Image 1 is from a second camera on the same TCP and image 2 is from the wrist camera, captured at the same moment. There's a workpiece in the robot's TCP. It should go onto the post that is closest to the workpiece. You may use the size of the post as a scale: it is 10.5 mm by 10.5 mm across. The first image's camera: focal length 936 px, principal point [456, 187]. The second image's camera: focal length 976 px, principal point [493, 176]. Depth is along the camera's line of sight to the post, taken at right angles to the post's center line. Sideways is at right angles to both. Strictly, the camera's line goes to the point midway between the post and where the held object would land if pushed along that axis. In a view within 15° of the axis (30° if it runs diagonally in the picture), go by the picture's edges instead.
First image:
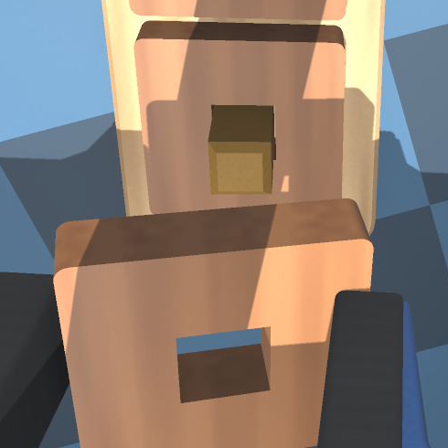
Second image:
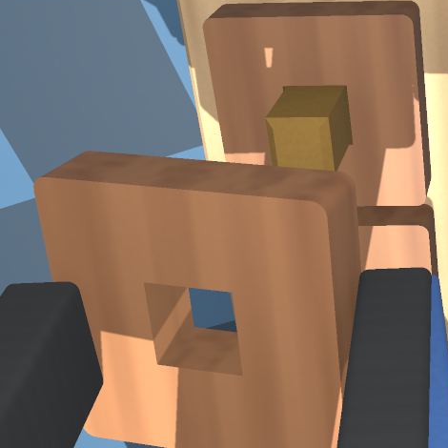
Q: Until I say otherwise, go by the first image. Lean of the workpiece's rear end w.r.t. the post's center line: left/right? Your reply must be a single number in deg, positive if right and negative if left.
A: +10
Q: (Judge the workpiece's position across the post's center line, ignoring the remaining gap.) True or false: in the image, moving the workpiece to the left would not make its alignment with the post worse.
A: False
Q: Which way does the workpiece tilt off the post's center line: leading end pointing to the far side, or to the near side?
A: Near side
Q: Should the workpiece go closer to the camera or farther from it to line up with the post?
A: Farther
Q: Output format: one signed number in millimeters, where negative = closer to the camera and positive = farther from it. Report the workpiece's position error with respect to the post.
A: -1.1
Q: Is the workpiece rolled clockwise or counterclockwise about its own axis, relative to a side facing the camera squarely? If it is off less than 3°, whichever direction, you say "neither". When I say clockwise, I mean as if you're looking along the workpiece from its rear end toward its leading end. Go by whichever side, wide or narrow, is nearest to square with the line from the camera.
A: Clockwise
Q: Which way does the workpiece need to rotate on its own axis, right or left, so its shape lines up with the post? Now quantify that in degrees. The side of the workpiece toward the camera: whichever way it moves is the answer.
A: 1° left
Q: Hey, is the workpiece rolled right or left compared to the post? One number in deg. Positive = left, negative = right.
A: -1
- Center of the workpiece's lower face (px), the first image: [217, 317]
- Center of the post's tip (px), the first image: [240, 172]
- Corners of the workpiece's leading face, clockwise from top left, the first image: [53, 221], [358, 195], [344, 393], [86, 431]
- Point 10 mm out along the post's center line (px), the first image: [236, 203]
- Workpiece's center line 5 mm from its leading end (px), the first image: [221, 343]
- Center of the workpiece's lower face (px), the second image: [229, 293]
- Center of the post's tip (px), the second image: [298, 150]
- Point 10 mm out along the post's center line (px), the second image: [283, 177]
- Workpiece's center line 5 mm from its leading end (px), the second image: [209, 312]
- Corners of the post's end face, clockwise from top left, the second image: [272, 129], [318, 128], [324, 170], [278, 171]
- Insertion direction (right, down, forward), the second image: [0.06, -0.44, 0.90]
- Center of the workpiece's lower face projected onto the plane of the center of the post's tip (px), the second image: [304, 156]
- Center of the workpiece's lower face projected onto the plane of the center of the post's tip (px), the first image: [235, 166]
